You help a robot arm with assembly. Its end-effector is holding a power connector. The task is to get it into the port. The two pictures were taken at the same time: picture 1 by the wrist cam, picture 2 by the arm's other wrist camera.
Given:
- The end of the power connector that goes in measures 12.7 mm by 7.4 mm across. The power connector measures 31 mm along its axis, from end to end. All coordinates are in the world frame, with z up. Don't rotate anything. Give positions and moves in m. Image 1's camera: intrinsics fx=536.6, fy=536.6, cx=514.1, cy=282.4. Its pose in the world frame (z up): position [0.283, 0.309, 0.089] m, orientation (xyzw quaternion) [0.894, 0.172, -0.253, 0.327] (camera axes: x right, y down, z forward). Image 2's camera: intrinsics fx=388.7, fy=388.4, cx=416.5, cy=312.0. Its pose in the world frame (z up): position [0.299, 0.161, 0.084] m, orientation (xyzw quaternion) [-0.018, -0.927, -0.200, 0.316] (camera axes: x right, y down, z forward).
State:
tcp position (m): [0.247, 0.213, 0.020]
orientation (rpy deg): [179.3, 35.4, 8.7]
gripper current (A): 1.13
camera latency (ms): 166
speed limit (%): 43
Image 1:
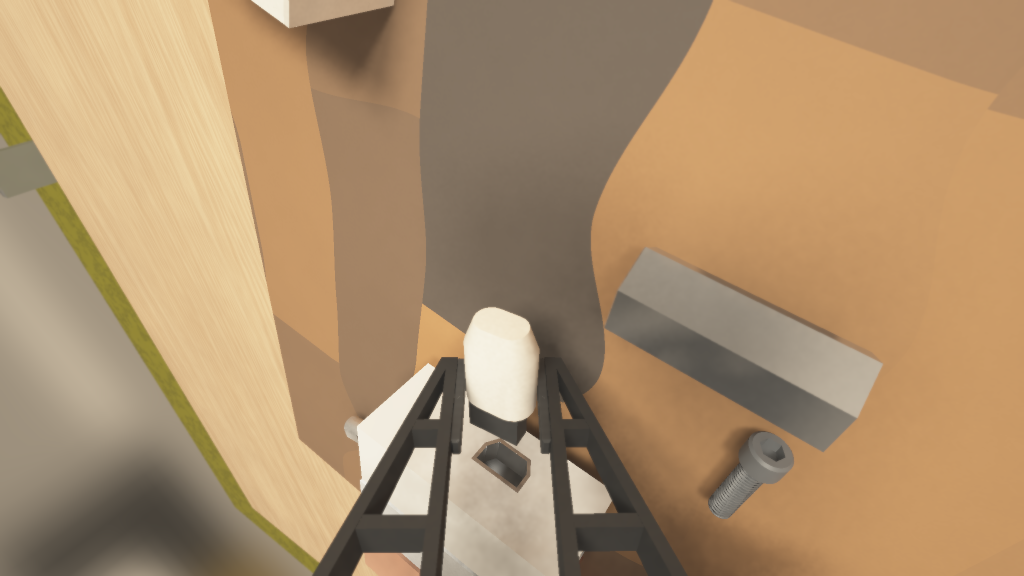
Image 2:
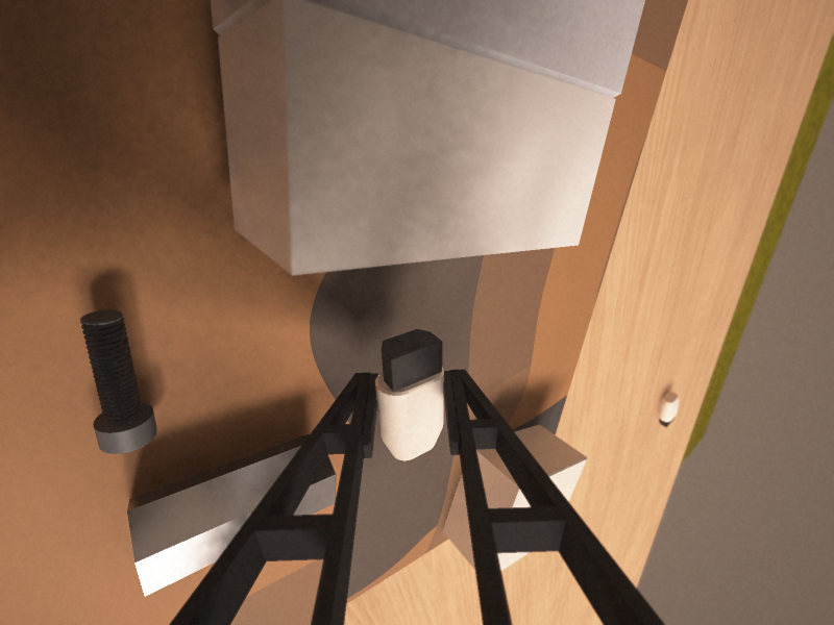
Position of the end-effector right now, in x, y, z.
[0.247, 0.213, 0.020]

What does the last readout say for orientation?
[179.3, 35.4, 8.7]

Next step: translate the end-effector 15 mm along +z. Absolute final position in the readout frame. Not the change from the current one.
[0.247, 0.213, 0.035]
